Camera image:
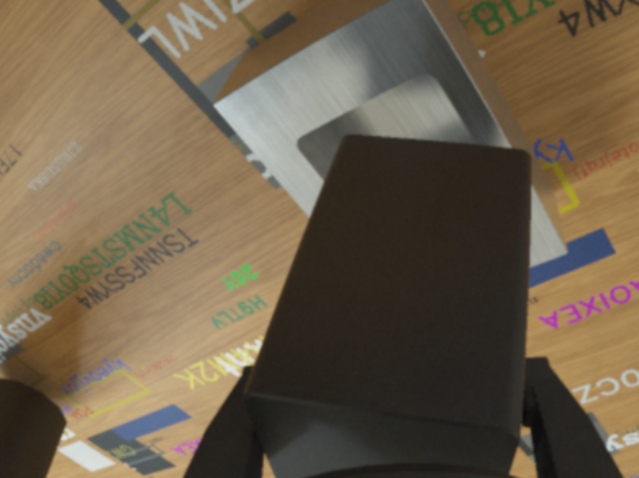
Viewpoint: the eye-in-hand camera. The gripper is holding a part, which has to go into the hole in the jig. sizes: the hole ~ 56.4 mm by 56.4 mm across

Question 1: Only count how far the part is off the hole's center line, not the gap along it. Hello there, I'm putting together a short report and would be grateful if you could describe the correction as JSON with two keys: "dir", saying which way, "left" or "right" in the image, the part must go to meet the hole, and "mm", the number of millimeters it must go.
{"dir": "left", "mm": 12}
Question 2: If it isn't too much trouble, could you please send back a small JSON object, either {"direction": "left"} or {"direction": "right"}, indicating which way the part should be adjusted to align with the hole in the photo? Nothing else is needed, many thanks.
{"direction": "left"}
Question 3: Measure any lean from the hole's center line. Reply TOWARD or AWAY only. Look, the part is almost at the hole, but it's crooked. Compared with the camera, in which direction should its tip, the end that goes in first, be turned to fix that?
AWAY
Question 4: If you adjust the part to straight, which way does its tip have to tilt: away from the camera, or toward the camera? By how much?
Away from the camera, 4 degrees
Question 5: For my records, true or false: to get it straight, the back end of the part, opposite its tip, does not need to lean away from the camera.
True
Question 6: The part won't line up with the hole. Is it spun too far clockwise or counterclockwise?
It's spun 30° too far clockwise.
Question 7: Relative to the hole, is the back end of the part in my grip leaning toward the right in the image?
No
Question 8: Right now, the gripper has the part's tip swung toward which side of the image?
Right
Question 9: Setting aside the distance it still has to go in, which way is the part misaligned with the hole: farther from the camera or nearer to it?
Nearer
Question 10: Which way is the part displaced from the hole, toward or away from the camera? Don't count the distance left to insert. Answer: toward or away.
toward
